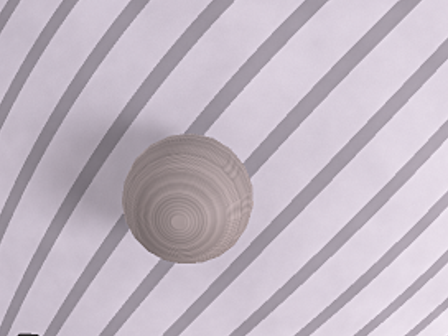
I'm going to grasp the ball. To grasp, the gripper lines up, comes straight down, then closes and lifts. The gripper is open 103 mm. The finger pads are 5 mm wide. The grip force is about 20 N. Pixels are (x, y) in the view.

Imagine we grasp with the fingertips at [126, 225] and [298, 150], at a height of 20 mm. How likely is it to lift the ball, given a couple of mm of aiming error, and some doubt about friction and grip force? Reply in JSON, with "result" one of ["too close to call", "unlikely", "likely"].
{"result": "likely"}
